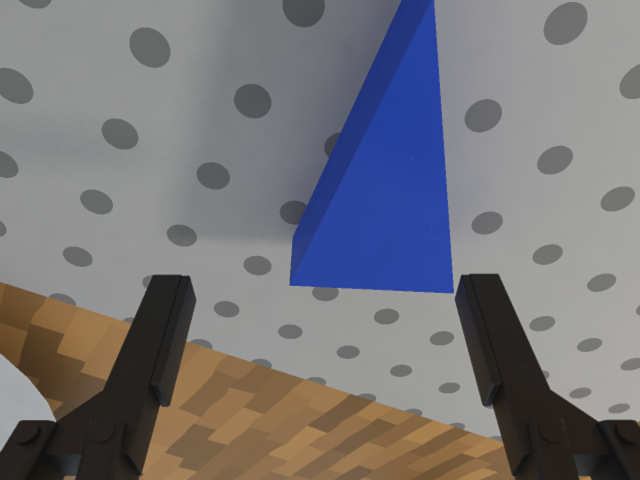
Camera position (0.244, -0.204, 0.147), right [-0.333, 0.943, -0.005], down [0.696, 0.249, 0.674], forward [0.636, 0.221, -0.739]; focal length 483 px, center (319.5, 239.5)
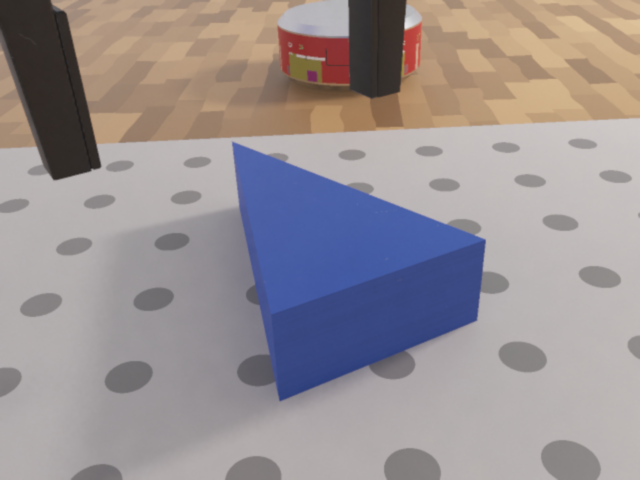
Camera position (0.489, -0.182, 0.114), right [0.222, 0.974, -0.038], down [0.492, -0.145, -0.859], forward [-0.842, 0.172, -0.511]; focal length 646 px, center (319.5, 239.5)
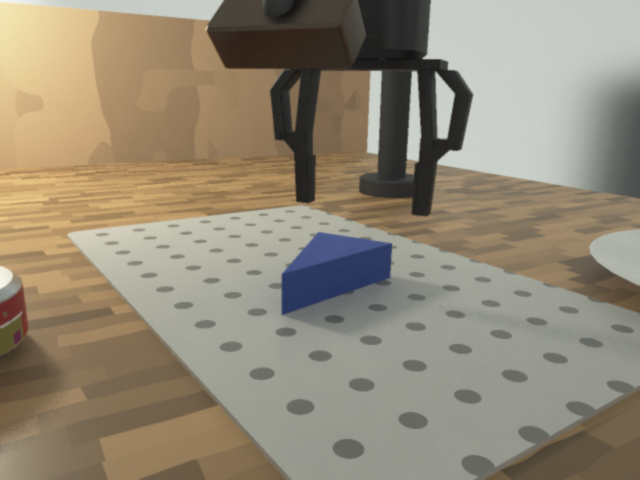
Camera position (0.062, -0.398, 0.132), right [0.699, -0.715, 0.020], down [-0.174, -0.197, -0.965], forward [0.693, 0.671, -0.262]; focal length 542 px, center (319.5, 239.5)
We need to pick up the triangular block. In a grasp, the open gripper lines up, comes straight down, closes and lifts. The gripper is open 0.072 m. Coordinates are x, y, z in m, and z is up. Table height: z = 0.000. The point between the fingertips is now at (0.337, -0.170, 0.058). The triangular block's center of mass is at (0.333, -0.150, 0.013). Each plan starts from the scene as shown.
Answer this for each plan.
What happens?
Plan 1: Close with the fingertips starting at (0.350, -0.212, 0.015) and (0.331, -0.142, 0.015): A finger hits the triangular block on the way in.
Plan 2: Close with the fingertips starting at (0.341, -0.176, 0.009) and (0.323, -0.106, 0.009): It's held firmly, and lifts cleanly.
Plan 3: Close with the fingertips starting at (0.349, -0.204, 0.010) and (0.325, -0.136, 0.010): A finger hits the triangular block on the way in.
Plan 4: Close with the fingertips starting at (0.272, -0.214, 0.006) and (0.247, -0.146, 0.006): The fingers miss it, and close on air.
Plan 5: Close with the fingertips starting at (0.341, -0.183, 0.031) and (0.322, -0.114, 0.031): The fingers miss it, and close on air.
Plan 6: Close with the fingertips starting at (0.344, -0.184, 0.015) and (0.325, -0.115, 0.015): It's held firmly, and lifts cleanly.
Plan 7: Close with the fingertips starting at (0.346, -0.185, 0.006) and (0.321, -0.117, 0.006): It's held firmly, and lifts cleanly.
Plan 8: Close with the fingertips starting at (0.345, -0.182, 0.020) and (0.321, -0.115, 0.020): It's held firmly, and lifts cleanly.
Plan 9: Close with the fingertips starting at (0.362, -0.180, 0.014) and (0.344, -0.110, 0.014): It's held firmly, and lifts cleanly.
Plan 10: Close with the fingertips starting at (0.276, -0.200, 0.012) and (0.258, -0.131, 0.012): It's held firmly, and lifts cleanly.
